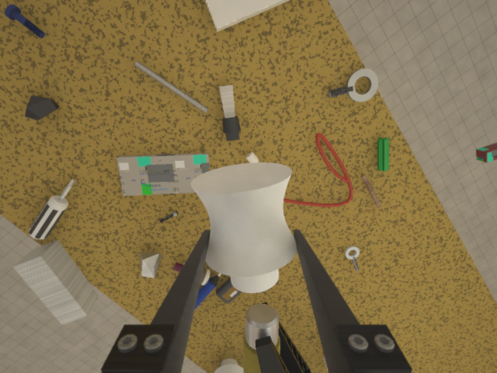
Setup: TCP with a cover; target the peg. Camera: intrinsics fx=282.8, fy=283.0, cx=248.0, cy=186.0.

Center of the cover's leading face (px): (254, 277)
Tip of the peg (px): (262, 313)
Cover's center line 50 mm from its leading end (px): (245, 206)
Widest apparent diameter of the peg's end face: 28 px
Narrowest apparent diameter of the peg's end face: 20 px
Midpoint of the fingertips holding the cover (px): (252, 232)
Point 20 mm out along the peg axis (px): (262, 288)
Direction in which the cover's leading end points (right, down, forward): [0.12, 0.94, 0.31]
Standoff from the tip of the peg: 31 mm
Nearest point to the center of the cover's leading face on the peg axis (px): (263, 274)
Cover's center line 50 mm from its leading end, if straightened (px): (255, 205)
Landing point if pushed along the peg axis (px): (254, 316)
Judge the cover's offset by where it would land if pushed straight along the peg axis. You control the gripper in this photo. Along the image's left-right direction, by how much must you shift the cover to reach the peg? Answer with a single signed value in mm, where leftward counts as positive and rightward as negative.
-5 mm
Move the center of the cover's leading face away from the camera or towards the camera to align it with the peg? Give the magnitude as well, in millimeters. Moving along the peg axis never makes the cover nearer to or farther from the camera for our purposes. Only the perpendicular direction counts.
Away, 3 mm
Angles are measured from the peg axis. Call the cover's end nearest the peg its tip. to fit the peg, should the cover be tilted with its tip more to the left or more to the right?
left
